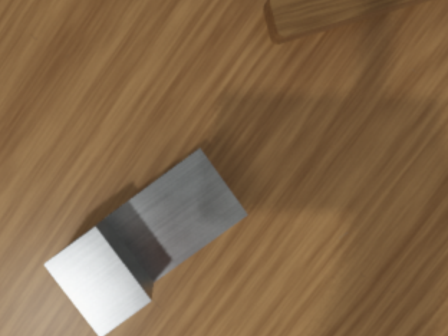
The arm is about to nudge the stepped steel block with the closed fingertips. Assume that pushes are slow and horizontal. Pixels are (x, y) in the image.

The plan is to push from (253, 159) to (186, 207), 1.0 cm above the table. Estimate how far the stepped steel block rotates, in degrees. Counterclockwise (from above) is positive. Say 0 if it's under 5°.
0
